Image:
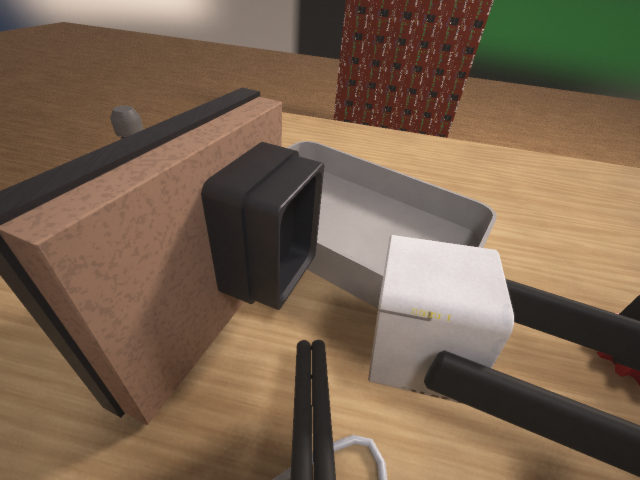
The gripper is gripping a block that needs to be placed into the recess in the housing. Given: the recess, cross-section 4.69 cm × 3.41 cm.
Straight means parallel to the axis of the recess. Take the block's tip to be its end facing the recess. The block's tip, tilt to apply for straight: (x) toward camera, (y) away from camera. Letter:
y
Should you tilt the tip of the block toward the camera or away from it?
away
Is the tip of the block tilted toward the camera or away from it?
toward
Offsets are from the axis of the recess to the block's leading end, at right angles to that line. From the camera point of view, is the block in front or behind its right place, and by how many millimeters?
In front, 16 mm
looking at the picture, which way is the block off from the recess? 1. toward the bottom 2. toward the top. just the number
1
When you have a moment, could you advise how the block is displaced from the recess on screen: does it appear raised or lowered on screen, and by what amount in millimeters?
Lowered, 16 mm
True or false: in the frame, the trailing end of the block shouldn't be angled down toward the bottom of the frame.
False
